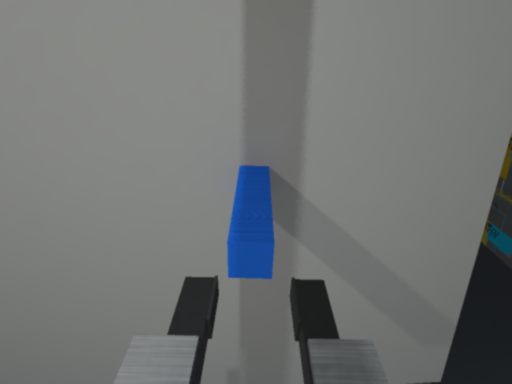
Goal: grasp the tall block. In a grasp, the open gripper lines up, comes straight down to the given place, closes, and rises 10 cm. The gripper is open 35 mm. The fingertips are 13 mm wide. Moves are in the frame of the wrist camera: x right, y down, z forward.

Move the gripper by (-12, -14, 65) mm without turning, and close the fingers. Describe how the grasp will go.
A finger hits the tall block on the way in.
